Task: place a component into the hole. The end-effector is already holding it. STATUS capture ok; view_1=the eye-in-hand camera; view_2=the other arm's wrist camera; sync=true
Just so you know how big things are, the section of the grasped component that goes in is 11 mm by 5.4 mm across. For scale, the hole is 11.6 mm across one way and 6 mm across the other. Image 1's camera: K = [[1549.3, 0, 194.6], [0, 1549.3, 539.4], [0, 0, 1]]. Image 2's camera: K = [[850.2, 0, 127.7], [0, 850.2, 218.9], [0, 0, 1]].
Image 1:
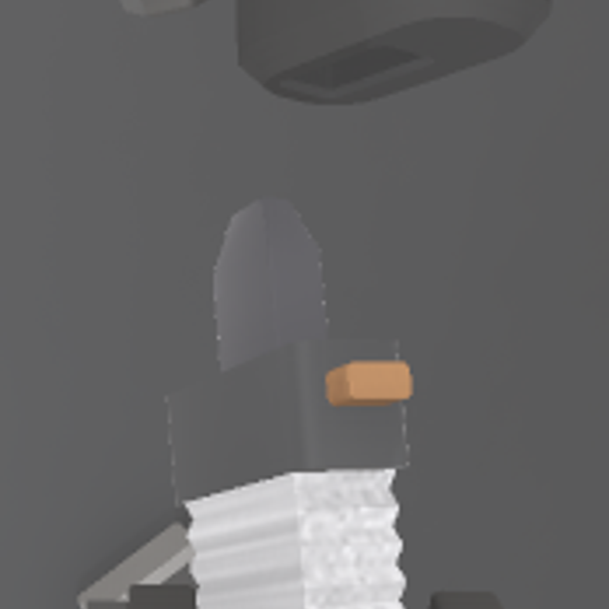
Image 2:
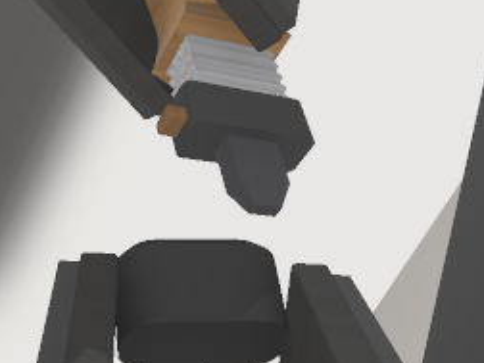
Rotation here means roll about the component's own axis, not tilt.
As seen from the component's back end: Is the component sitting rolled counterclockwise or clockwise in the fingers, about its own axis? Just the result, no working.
Clockwise

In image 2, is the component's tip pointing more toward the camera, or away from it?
Toward
